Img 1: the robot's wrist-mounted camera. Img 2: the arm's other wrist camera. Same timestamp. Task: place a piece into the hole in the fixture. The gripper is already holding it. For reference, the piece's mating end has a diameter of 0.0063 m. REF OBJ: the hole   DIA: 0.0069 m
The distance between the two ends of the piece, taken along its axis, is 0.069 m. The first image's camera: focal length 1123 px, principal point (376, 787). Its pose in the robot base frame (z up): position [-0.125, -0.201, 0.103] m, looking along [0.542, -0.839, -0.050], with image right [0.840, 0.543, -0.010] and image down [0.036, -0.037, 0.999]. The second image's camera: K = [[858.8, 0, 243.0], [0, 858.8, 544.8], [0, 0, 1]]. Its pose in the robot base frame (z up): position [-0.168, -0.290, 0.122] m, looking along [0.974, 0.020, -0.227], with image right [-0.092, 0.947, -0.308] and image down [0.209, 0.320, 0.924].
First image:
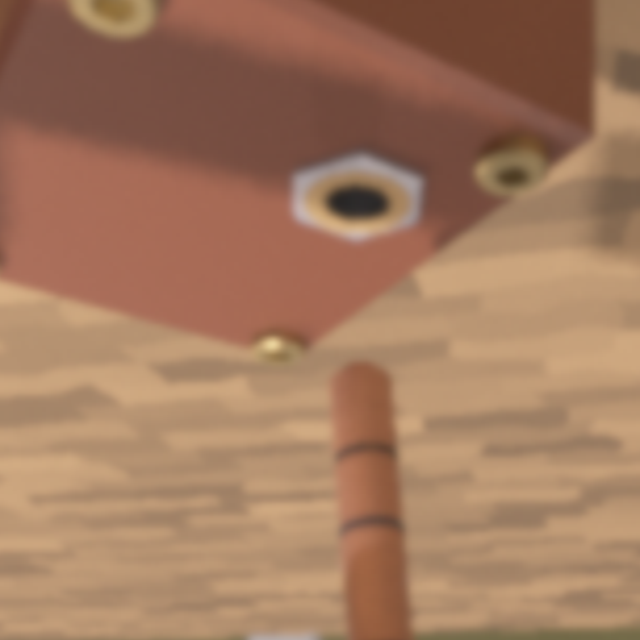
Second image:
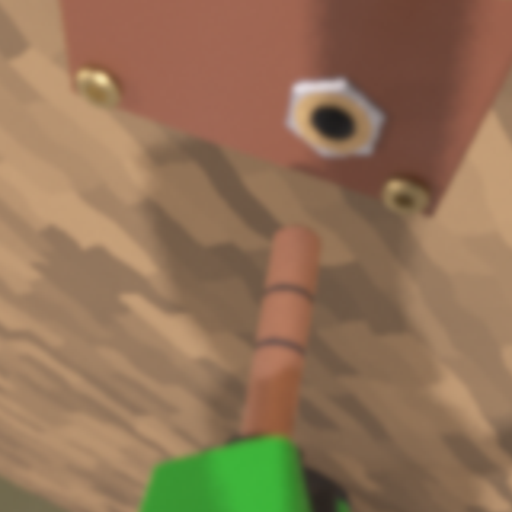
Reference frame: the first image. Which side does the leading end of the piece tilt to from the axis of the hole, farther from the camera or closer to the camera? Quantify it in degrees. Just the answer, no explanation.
8 deg farther
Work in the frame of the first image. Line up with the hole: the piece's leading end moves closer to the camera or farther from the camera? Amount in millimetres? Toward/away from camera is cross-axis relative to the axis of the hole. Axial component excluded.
0.5 mm farther
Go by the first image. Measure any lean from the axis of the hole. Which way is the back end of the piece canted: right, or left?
It's canted right.
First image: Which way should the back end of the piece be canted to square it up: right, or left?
It should be canted left.
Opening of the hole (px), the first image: (357, 203)
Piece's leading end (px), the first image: (359, 373)
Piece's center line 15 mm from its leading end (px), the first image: (370, 514)
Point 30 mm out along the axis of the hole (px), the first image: (354, 496)
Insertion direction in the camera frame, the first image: [0.01, -1.00, 0.05]
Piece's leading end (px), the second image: (299, 235)
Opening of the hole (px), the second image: (332, 123)
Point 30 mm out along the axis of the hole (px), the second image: (266, 314)
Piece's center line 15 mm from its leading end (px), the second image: (282, 339)
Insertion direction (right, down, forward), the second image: [0.31, -0.92, 0.23]
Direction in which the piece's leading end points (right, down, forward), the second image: [0.16, -0.96, 0.22]
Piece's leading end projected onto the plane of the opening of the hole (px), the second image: (337, 125)
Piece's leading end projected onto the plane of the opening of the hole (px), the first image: (361, 200)
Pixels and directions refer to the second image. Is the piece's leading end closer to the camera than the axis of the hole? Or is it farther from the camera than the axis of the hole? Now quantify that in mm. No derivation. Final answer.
0.1 mm farther
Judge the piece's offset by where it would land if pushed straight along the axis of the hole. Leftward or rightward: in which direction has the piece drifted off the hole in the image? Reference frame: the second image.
Rightward
